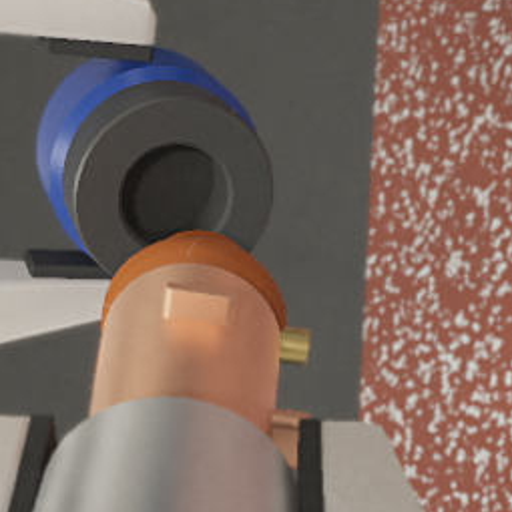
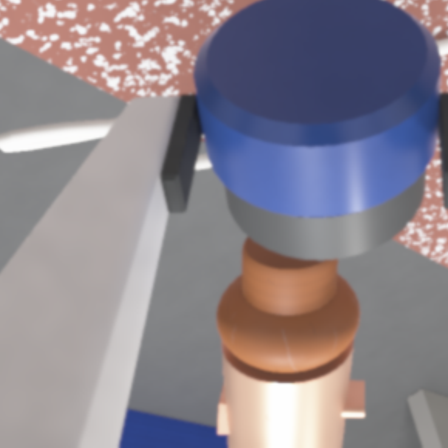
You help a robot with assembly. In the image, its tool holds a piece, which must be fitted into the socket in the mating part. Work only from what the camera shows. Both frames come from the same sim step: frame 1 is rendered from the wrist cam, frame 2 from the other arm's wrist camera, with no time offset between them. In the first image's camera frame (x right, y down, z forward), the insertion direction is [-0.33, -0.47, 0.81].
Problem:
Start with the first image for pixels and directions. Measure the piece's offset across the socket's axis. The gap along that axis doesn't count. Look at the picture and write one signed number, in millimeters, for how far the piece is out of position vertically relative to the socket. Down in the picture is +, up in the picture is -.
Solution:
+6 mm
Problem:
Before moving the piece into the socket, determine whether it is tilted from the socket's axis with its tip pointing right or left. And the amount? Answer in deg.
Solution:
right, 18.3°
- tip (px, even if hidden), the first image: (200, 280)
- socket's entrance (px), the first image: (176, 199)
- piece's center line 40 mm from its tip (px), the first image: (178, 449)
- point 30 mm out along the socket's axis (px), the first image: (240, 286)
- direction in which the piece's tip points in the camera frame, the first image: [-0.02, -0.51, 0.86]
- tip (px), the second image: (290, 243)
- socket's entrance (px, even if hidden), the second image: (326, 182)
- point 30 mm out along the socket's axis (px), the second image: (335, 310)
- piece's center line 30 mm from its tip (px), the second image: (286, 402)
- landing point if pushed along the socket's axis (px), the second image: (283, 180)
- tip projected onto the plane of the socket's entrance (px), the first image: (174, 241)
